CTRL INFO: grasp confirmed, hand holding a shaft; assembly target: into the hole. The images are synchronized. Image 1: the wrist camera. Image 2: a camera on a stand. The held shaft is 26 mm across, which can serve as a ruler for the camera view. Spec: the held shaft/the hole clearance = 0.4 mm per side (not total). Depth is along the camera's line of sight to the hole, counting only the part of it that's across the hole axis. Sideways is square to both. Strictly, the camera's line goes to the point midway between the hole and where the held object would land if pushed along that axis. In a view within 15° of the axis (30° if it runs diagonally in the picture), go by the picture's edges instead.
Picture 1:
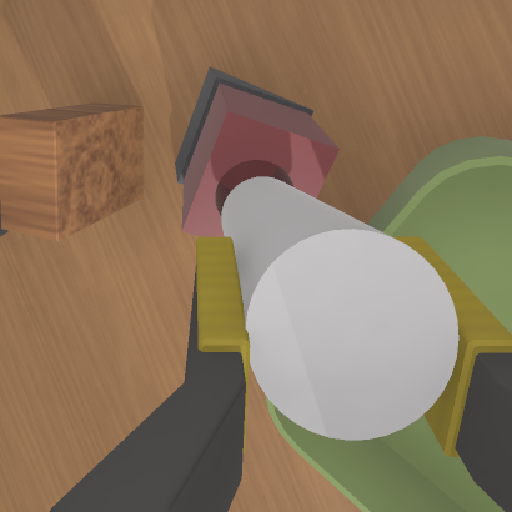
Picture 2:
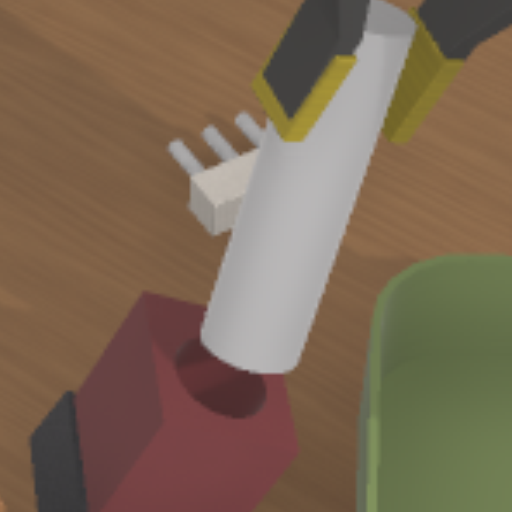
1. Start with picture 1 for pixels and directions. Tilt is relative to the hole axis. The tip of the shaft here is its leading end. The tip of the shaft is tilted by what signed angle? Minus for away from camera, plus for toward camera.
-18°
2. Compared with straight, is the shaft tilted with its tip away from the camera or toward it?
It's tilted with its tip away from the camera.
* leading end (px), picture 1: (263, 218)
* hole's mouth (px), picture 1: (254, 197)
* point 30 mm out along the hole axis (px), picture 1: (268, 243)
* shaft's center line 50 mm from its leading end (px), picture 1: (292, 257)
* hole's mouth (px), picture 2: (220, 377)
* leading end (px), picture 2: (249, 346)
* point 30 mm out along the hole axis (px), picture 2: (276, 300)
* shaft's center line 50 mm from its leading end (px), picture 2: (309, 167)
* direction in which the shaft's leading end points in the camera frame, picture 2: [-0.22, 0.77, 0.59]
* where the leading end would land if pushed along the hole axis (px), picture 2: (224, 380)
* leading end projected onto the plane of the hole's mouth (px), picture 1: (257, 199)
